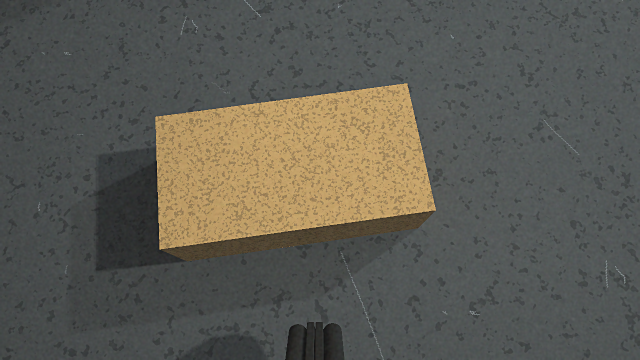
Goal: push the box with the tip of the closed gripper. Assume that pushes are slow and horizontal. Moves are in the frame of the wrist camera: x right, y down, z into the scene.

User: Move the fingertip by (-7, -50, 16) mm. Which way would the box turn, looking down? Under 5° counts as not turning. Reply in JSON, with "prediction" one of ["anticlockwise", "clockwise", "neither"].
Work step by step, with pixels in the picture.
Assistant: The push goes from (316, 356) to (294, 183).
In the picture, it goes mostly up.
The center of mass is at (293, 175). Projected to the push's height, it's at (292, 169).
The push's line passes through the center of mass.
Pushing up, through the center of mass, slides it with almost no turn.
Answer: {"prediction": "neither"}

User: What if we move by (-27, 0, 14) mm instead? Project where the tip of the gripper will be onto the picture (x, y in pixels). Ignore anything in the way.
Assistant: (232, 337)
